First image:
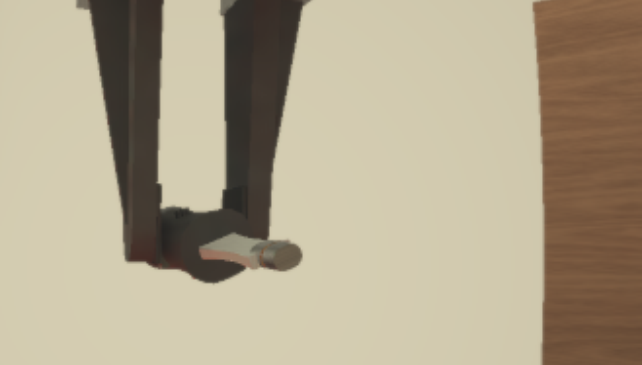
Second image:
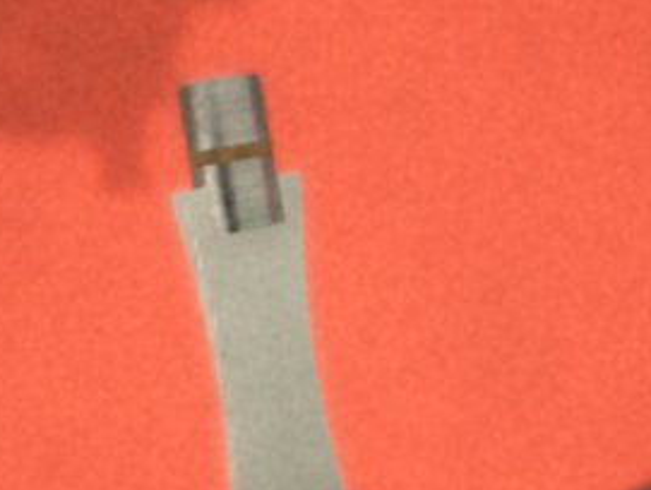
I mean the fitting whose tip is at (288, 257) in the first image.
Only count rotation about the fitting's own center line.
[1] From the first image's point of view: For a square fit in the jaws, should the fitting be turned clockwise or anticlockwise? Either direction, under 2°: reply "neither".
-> Clockwise
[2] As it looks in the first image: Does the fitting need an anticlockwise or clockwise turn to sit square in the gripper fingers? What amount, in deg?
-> Clockwise, 21.8°
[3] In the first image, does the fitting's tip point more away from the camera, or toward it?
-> Toward
